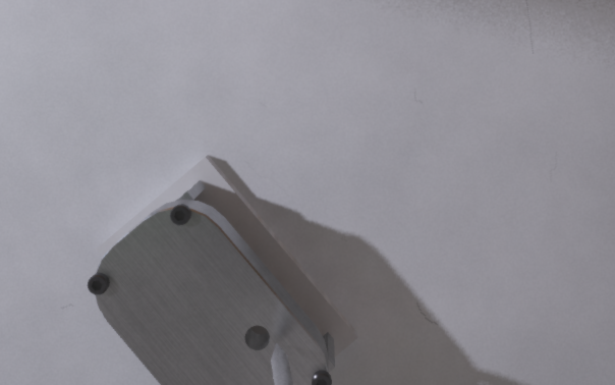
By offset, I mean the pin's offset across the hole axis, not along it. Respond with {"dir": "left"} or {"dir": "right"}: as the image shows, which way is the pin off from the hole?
{"dir": "right"}
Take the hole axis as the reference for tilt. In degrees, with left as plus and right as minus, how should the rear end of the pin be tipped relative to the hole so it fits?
+11°
